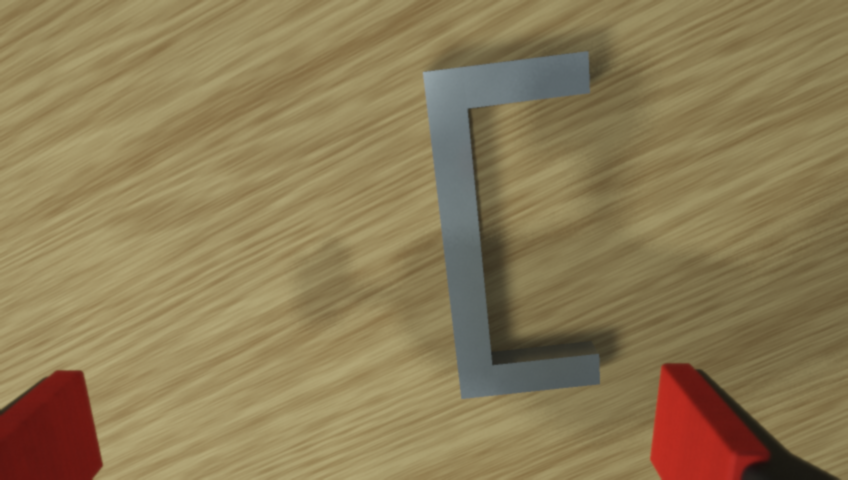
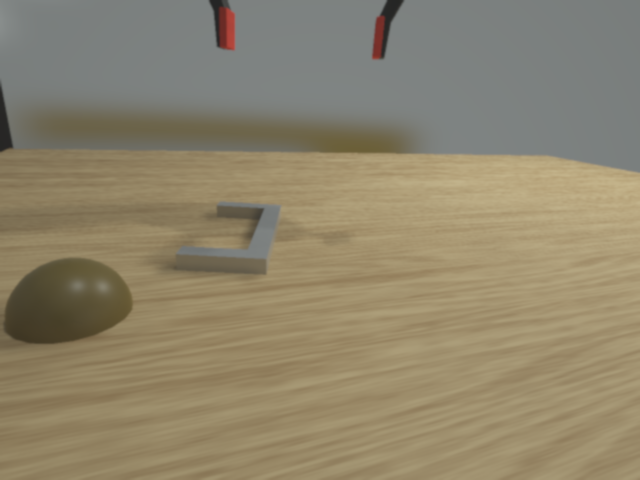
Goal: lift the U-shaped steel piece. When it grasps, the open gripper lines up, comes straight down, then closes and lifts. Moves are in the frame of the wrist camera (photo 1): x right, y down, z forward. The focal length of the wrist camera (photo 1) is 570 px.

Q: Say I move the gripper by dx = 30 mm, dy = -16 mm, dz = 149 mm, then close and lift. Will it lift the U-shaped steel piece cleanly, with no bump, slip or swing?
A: Yes

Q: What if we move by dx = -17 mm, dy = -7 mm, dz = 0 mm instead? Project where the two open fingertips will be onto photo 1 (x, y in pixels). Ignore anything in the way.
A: (2, 380) and (561, 374)

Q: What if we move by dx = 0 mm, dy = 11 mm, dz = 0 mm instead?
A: (95, 478) and (654, 472)

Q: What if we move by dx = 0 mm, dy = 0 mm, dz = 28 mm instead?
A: (164, 381) and (606, 376)

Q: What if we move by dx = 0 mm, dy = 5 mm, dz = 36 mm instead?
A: (178, 392) and (596, 387)
